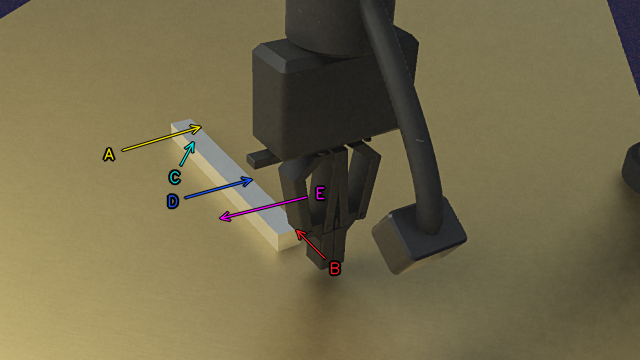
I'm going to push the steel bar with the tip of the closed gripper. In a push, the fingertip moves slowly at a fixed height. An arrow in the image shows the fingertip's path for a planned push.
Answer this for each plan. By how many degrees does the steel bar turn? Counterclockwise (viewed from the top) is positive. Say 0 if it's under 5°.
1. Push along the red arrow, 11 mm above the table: 0
